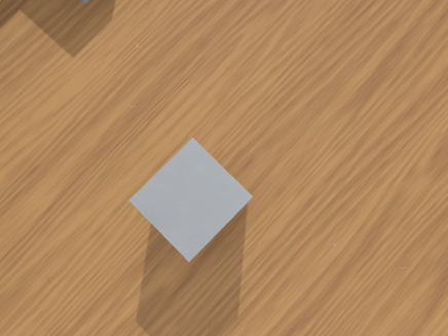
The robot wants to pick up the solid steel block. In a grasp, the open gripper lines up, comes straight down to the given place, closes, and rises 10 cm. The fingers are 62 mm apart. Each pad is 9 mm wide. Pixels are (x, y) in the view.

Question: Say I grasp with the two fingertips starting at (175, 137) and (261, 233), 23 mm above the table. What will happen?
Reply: It's held firmly, and lifts cleanly.
